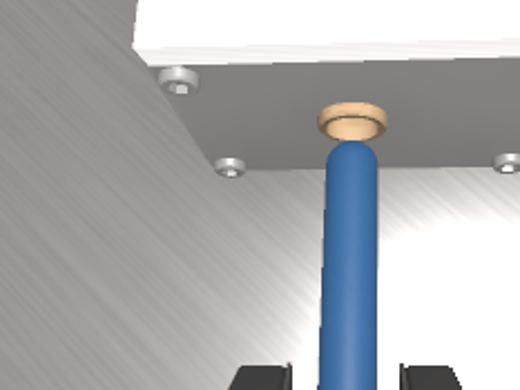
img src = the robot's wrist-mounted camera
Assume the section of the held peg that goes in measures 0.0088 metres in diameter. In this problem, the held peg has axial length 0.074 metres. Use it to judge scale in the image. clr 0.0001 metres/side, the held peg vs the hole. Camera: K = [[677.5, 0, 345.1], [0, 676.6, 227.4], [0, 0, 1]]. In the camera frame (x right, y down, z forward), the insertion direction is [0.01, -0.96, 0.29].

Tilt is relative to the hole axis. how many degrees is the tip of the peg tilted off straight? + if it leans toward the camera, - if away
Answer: -7.2°
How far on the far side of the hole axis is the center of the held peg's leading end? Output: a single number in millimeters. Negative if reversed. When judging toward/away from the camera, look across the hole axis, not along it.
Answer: 0
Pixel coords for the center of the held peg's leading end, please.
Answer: (352, 144)
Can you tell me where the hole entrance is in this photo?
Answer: (352, 129)
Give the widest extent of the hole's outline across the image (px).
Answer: 53 px
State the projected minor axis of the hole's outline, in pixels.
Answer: 23 px
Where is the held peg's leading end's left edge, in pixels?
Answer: (340, 144)
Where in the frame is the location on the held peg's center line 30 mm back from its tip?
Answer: (349, 315)
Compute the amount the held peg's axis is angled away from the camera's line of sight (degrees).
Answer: 58.8 degrees
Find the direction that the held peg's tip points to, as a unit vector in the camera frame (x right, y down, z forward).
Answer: [0.02, -0.91, 0.41]
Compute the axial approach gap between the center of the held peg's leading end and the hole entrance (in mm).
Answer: 3 mm
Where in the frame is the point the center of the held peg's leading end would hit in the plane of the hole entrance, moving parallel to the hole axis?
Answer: (352, 129)
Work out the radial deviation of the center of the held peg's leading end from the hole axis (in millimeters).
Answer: 0 mm
